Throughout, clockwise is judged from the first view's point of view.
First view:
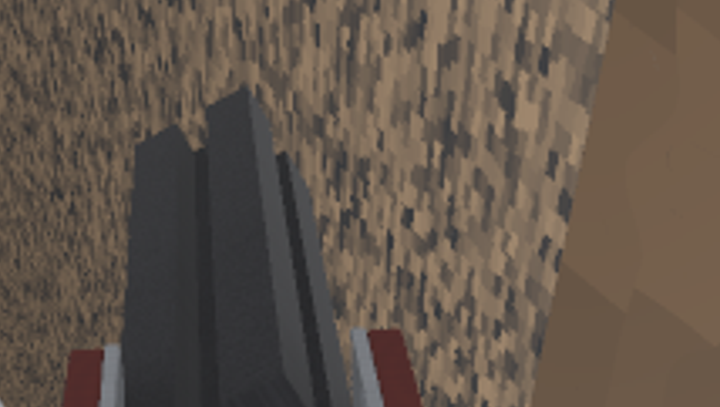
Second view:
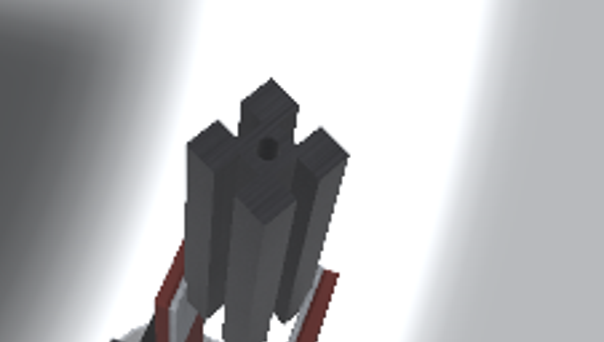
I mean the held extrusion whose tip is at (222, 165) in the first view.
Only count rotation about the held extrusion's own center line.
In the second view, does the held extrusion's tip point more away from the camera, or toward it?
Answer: toward
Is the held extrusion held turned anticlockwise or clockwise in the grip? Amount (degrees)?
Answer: anticlockwise, 26 degrees
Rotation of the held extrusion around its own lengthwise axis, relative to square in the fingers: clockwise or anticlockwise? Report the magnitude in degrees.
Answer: anticlockwise, 26 degrees
